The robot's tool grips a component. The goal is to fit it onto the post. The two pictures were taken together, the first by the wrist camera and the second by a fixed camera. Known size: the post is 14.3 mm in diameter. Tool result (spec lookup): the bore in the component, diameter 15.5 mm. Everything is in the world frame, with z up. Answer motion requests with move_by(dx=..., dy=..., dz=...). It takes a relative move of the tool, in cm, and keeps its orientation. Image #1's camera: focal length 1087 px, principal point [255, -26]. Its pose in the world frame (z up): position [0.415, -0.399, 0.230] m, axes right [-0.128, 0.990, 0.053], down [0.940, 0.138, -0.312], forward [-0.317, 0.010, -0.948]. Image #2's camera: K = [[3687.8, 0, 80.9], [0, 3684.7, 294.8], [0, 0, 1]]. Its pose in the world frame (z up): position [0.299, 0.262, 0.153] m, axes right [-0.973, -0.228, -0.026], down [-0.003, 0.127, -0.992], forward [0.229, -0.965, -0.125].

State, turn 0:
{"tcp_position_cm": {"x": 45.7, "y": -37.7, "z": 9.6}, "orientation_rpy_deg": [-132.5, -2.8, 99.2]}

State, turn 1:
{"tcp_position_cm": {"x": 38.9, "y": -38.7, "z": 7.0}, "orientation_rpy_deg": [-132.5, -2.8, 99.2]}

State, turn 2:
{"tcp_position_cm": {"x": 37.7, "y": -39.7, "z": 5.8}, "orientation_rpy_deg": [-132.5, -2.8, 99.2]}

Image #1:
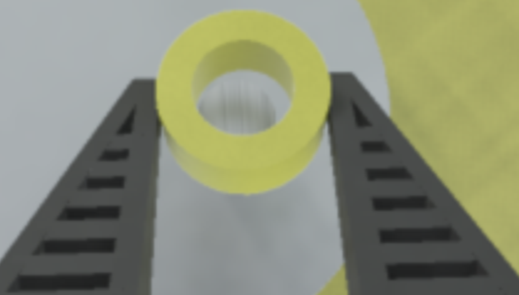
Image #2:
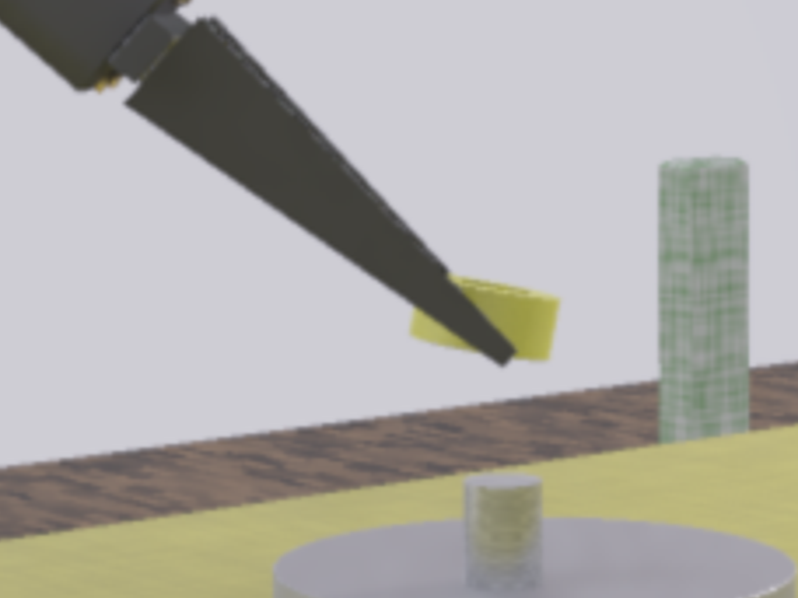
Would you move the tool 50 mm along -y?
move_by(dx=0.0, dy=-5.0, dz=0.0)

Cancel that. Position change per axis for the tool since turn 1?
{"x": -1.2, "y": -1.0, "z": -1.2}

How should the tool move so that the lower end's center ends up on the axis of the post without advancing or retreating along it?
move_by(dx=-0.4, dy=-0.1, dz=0.0)
